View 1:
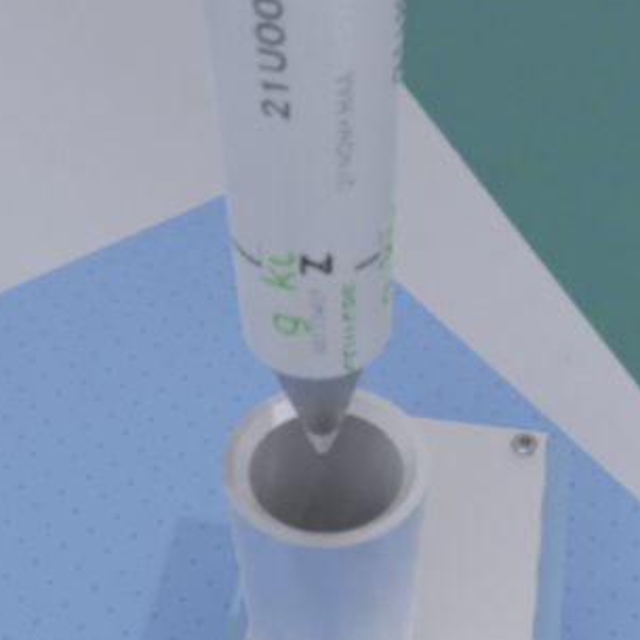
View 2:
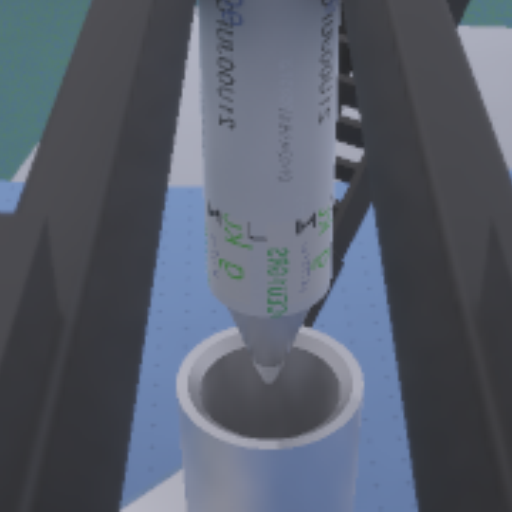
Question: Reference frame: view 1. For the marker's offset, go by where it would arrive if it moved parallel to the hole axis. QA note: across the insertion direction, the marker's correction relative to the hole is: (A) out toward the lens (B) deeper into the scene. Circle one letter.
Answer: A

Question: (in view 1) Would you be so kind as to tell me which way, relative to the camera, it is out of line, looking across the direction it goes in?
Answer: Away from the camera
